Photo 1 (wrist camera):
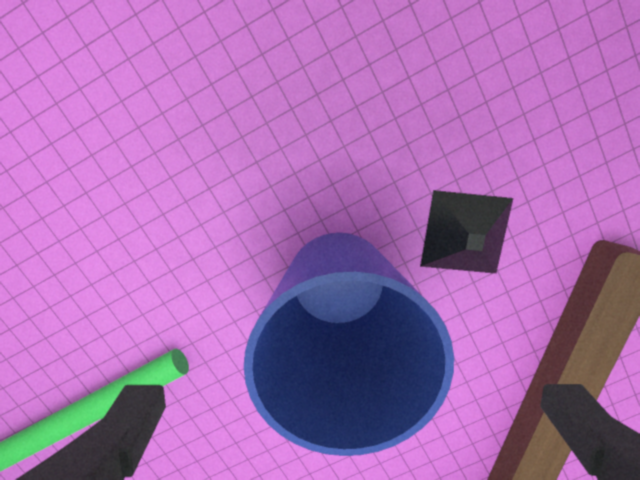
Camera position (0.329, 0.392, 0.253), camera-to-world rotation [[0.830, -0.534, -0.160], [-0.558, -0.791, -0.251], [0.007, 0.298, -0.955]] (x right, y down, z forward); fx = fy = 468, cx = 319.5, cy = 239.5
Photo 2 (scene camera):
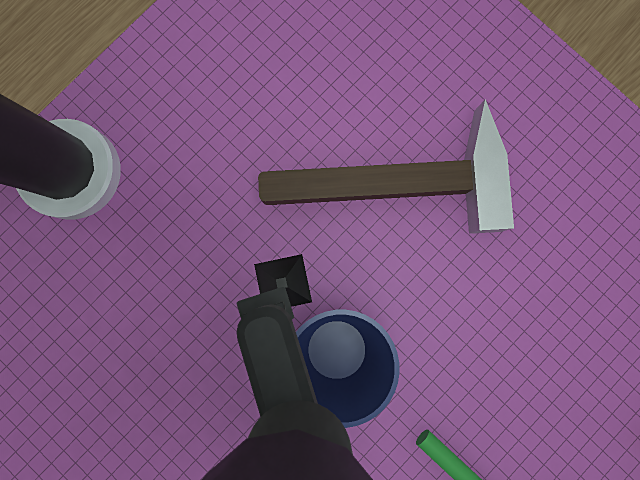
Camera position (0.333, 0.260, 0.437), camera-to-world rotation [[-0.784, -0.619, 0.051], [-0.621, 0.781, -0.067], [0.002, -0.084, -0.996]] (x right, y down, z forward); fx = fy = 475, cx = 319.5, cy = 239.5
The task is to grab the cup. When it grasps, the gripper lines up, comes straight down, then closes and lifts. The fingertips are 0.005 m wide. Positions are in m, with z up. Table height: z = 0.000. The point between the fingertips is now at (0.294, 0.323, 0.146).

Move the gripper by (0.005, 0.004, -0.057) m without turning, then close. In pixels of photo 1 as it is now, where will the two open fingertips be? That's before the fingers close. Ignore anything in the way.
(216, 289) and (479, 289)

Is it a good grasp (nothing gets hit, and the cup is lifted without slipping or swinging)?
No

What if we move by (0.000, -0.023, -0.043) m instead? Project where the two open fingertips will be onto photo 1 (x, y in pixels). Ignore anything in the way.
(242, 367) and (514, 367)

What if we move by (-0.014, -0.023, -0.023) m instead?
(199, 423) and (502, 422)

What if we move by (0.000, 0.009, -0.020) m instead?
(166, 335) and (498, 334)

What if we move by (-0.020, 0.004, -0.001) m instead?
(100, 419) and (466, 418)

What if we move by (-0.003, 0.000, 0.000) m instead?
(157, 401) and (532, 400)

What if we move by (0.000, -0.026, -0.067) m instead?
(255, 340) and (494, 340)

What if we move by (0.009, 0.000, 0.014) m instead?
(177, 415) and (603, 413)
